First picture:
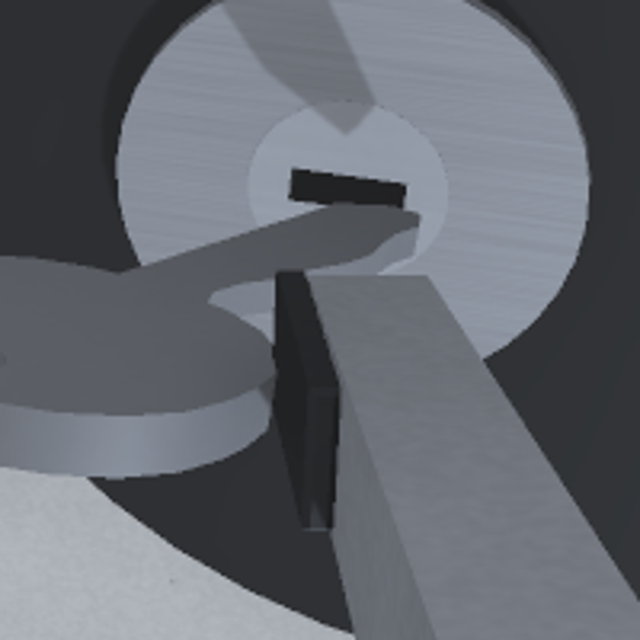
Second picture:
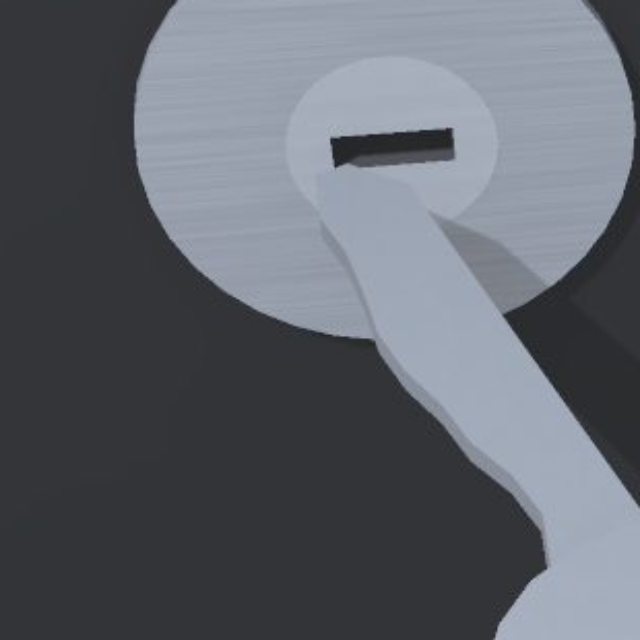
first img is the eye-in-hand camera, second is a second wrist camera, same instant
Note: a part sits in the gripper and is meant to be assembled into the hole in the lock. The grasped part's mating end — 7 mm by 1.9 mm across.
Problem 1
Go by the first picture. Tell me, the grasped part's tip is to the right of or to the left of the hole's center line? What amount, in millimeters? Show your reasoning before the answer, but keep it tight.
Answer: Tip at x=403, y=224, hole at x=347, y=191
Gap along the axis ≈ 3.0 mm
Pushed straight in, it lands at x=407, y=202
Its miss has a component of 61.2 px to the right
Scale that way ≈ 15.57 px/mm
Offset = 61.2 / 15.57 = 3.9 mm
Answer: 3.9 mm right

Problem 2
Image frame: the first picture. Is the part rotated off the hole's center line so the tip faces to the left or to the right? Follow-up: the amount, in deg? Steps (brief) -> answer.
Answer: Tip at x=403, y=224
30 mm back along its center line: x=159, y=313
If it were straight, that would be at x=353, y=500
The difference has a component of 227.4 px to the left
At about 19.09 px/mm, that's 227.4 / 19.09 = 11.9 mm
Its back end leans asin(11.9 / 30) = 23° that way, so its tip points to the right
Answer: 23° right

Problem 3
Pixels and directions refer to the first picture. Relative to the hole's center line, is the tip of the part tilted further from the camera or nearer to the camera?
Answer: Further

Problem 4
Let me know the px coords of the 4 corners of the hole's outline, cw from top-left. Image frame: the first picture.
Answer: x=291, y=167, x=407, y=183, x=402, y=216, x=288, y=199

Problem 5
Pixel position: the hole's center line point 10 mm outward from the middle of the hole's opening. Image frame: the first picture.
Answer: x=329, y=268

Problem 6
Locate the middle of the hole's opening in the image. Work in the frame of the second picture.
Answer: x=393, y=148

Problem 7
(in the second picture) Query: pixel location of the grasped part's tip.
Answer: x=332, y=180

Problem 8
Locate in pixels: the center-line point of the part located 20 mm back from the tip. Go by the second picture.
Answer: x=499, y=421

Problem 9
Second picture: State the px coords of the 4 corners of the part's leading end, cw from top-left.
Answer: x=315, y=175, x=347, y=163, x=348, y=184, x=317, y=196

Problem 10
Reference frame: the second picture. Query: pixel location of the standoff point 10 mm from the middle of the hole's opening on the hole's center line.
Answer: x=408, y=244

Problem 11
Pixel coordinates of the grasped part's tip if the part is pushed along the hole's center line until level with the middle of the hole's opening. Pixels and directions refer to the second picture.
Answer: x=328, y=152

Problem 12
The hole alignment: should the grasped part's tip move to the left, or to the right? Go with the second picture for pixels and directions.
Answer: Right

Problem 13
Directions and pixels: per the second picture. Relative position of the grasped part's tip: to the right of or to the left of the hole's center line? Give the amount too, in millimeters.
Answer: 3.9 mm left
